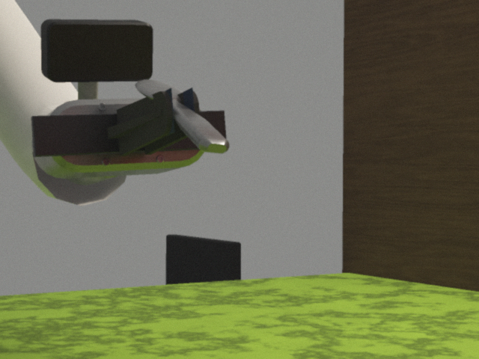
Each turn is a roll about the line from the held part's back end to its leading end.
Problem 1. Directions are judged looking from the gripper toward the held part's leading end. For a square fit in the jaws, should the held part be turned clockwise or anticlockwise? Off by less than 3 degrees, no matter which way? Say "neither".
Clockwise
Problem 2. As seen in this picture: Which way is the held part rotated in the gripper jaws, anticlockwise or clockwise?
Clockwise
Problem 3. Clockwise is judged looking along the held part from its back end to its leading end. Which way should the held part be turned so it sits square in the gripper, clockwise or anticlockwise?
Clockwise
